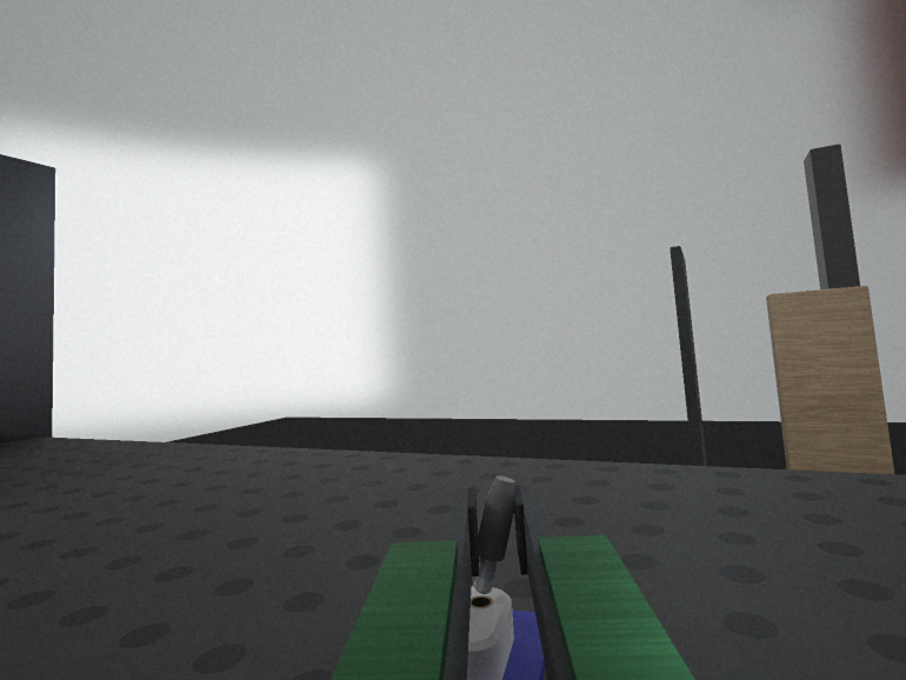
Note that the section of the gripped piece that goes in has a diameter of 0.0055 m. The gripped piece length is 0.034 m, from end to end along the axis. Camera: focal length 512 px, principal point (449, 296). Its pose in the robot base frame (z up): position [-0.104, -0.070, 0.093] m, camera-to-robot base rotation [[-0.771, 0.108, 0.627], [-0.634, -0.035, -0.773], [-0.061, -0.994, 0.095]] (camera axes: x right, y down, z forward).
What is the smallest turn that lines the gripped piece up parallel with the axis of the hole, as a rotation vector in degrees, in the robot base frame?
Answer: [-10, 13, 0]

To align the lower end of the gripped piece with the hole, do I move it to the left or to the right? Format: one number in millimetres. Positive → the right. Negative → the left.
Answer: -1

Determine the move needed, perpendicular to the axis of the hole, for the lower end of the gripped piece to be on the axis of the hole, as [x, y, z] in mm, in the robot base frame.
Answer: [0.4, 0.4, 0.0]

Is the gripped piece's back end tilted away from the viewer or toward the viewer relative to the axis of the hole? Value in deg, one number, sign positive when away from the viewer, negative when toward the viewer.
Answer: 0.0

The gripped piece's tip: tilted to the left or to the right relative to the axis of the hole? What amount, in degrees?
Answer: left, 16.2°

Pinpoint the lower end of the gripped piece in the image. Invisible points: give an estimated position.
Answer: (482, 590)

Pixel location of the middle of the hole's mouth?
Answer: (480, 602)

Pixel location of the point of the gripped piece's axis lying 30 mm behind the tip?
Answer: (502, 492)

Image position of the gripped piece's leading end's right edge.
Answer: (488, 592)

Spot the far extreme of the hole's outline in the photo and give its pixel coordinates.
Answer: (480, 597)

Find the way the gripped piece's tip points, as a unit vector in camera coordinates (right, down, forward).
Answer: [-0.22, 0.97, -0.09]

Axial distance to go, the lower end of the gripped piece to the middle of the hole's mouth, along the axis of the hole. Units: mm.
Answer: 3 mm

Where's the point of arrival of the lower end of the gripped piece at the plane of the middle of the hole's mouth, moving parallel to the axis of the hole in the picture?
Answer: (482, 602)

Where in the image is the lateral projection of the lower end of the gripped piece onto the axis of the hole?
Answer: (480, 590)

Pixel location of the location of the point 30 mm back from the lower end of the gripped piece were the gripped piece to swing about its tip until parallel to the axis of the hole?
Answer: (475, 489)

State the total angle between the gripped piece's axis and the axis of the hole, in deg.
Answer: 16.2°
